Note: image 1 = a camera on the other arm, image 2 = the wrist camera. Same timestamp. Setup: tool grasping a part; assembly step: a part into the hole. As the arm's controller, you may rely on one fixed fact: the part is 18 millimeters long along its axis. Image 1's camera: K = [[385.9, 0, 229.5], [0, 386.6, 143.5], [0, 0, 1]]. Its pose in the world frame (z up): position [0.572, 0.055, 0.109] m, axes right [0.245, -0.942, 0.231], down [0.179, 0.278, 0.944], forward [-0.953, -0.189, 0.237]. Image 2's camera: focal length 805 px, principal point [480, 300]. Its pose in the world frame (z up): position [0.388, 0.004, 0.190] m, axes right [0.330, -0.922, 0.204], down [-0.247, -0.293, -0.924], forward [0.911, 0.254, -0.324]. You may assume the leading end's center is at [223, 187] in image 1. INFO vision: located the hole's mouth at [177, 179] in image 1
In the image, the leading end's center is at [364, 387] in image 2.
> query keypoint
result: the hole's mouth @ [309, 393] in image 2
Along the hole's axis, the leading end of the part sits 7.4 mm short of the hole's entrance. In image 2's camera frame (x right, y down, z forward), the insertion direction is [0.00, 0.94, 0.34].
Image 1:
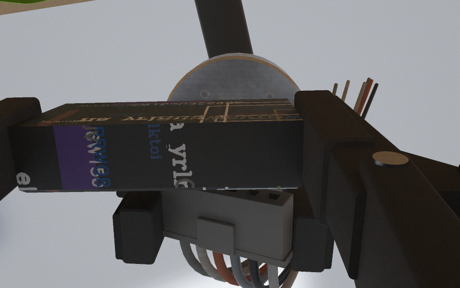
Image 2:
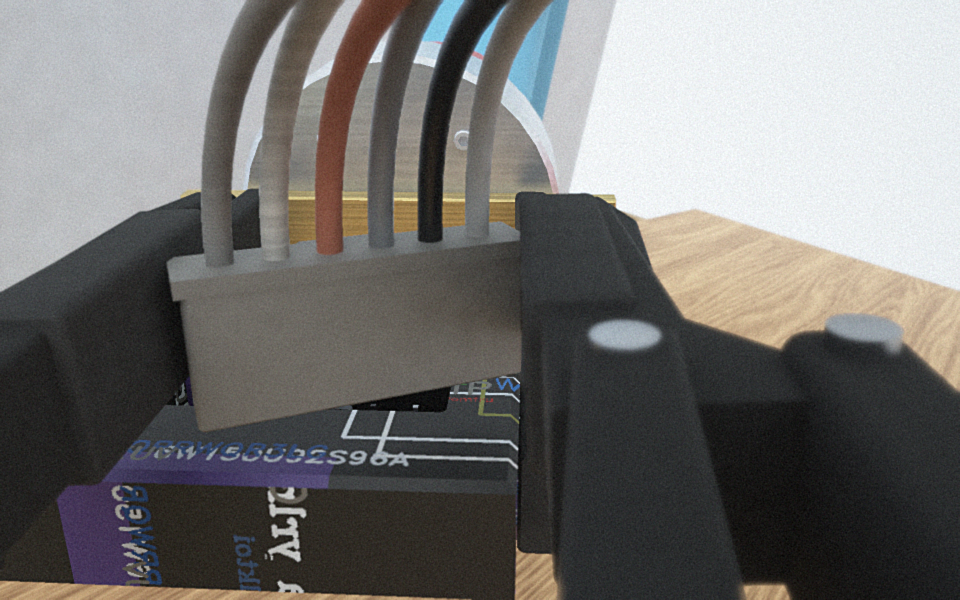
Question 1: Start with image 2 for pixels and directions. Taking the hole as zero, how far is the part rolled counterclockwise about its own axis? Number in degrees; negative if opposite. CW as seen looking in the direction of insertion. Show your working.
Across its leading end, its midline runs from [196, 417] to [509, 360]
Matched to the hole, that would run from [207, 383] to [524, 391]
So it's rolled about 27° counterclockwise
=> 27

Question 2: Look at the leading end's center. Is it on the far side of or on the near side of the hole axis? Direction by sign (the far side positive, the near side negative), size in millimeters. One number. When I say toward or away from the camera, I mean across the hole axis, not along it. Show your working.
Image 2: leading end at [364, 387], hole at [309, 393]
Image 1: leading end at [223, 187], hole at [177, 179]
Let g be the gap along the axis, d the offset away from image 2's camera, and s the offset to the right in image 2
s ≈ 7.1 mm
In image 2 it looks 0.1 mm out along the axis: 0.9 g + 0.44 d - 0.01 s = 0.1
In image 1 it looks 12.7 mm across the axis (right is positive): -0.43 d + 0.9 s = 12.7
Solving: g = 7.4 mm, d = -14.7 mm
=> -14.7

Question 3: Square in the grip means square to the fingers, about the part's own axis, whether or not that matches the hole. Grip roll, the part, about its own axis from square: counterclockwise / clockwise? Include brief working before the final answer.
Across its leading end, its midline runs from [196, 417] to [509, 360]
Square in the fingers, that would run from [206, 384] to [524, 389]
So it's rolled about 25° counterclockwise
=> Counterclockwise

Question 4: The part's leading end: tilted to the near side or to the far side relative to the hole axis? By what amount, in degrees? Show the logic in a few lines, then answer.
If it were straight, the part would be seen about 64° from end-on
It's seen about 64° from end-on
Its back end leans 64 - 64 = 0°
=> 0 deg
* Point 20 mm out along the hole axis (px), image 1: [182, 251]
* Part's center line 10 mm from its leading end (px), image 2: [359, 310]
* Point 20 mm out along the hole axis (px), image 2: [297, 257]
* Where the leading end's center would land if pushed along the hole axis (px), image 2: [367, 440]
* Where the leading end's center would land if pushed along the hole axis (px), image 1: [222, 162]
